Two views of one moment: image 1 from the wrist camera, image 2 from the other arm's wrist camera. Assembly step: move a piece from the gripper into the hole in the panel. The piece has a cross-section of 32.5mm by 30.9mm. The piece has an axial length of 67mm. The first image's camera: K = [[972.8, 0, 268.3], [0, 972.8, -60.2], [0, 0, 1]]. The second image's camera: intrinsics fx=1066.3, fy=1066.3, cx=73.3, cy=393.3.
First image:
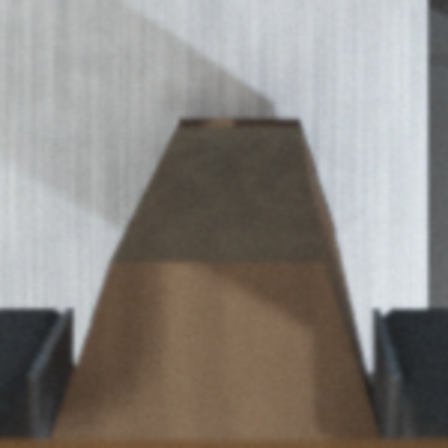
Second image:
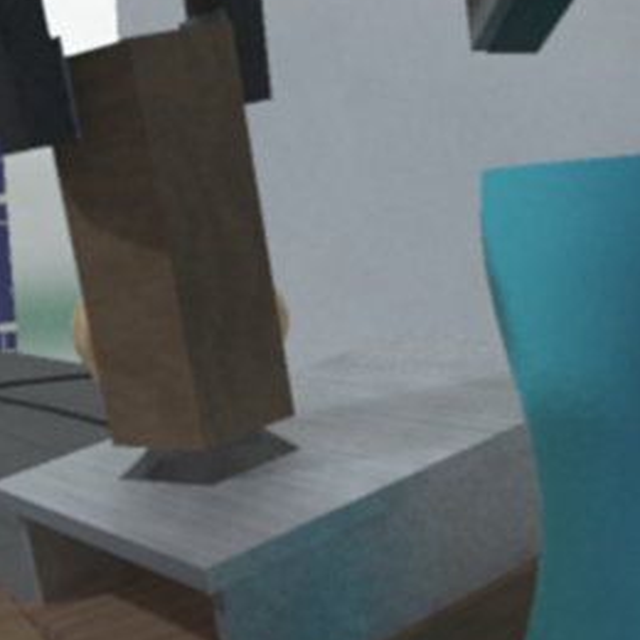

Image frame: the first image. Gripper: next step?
It's lined up and straight, so push it straight in.
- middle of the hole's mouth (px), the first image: (239, 201)
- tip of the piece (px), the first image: (238, 211)
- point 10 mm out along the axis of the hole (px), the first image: (237, 218)
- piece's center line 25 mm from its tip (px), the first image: (232, 263)
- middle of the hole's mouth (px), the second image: (208, 455)
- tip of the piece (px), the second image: (202, 422)
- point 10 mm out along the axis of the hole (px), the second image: (198, 402)
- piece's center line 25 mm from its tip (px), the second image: (177, 288)
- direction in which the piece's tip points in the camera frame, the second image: [0.20, 0.95, 0.23]
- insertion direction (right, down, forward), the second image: [0.20, 0.95, 0.23]
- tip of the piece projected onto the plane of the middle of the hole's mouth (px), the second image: (208, 455)
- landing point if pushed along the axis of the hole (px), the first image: (239, 201)
